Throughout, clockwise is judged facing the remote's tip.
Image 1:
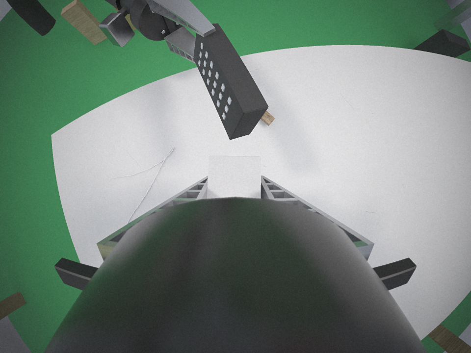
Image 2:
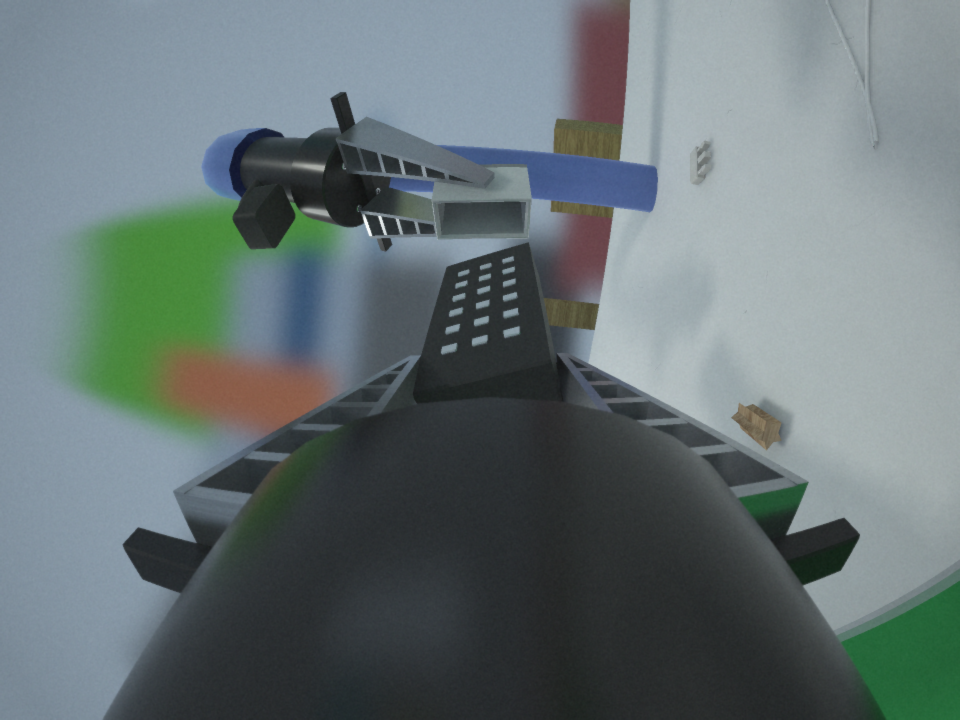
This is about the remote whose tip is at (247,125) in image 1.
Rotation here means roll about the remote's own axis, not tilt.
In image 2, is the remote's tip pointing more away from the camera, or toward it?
Away
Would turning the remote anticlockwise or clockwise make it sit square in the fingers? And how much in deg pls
Anticlockwise, 17°
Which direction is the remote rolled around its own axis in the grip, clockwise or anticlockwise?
Clockwise
